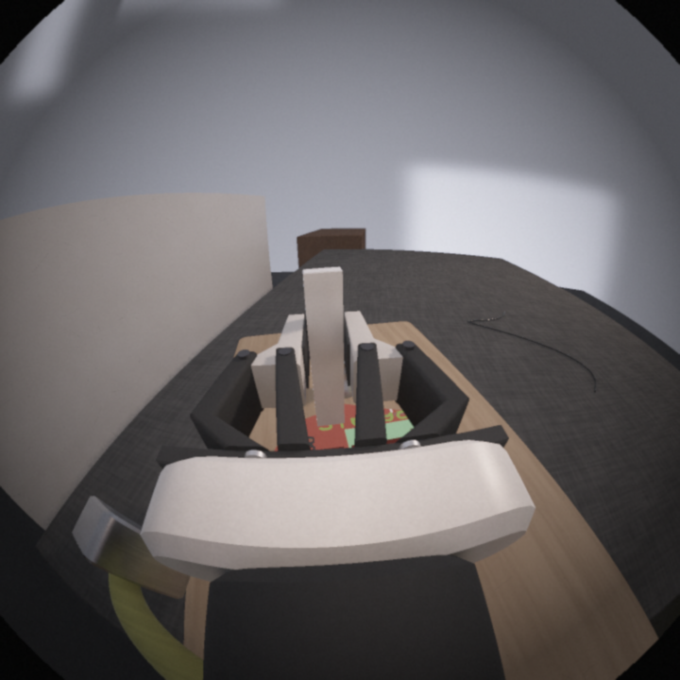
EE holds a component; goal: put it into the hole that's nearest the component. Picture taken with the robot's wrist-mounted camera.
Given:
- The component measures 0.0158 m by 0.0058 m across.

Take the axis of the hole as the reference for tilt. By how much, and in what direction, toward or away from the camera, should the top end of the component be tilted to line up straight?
5° away from the camera
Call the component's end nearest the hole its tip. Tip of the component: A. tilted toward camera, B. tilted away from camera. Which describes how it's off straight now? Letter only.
B
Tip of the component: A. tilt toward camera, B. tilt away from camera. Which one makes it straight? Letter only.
A
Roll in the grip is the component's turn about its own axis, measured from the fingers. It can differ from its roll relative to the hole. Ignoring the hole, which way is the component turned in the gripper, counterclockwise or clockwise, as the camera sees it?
It's turned counterclockwise in the gripper.
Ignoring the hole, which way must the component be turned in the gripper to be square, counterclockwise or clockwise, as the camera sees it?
It must be turned clockwise in the gripper.
